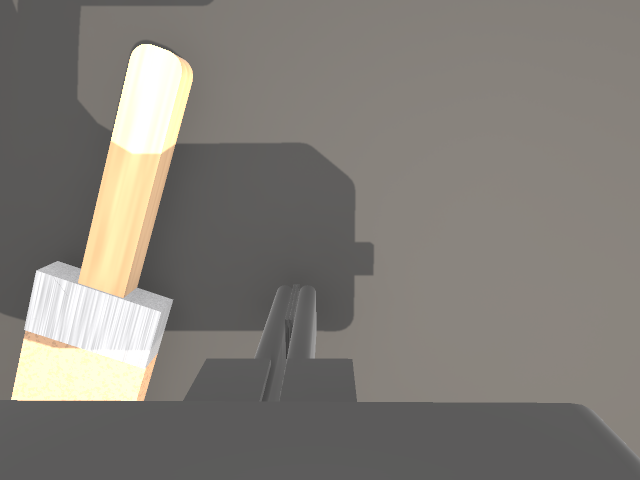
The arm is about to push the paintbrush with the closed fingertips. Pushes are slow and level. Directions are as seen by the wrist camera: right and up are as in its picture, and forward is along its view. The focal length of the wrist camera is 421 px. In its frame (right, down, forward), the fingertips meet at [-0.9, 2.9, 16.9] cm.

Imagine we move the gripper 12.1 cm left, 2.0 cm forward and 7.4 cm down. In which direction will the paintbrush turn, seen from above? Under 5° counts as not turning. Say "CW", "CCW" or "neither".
CW

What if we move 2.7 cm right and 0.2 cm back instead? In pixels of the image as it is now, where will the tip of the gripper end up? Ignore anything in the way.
[364, 312]

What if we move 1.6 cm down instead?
[297, 352]

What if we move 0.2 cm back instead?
[296, 312]
